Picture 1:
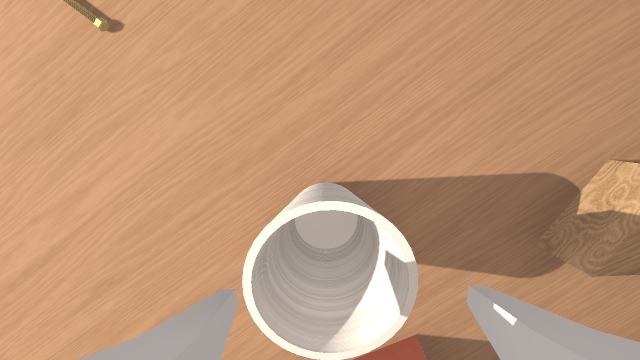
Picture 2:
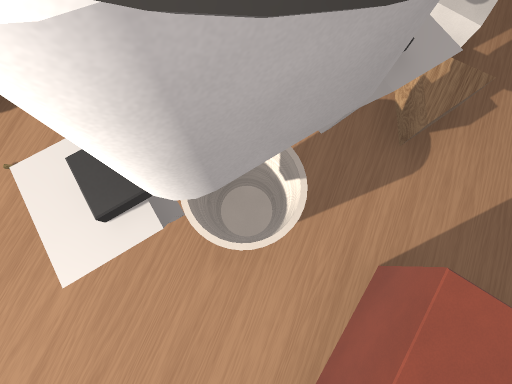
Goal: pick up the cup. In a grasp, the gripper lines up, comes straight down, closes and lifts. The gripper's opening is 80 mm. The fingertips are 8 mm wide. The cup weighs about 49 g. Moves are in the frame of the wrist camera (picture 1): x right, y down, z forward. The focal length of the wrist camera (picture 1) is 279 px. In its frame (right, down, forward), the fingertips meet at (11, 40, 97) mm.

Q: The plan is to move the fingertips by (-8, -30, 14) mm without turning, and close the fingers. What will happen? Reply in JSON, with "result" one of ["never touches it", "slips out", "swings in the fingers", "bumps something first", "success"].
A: {"result": "slips out"}

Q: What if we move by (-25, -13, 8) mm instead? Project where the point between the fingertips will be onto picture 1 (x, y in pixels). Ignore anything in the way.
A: (282, 251)

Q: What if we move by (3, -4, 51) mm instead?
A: (345, 248)

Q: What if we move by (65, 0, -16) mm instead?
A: (580, 318)
